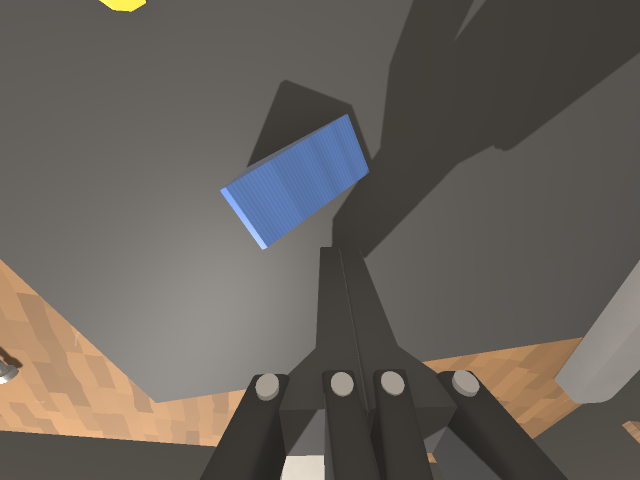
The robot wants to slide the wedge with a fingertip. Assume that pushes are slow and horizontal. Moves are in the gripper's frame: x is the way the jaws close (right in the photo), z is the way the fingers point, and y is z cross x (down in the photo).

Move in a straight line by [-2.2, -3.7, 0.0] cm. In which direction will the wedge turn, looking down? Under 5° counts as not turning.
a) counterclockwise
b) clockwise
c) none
b
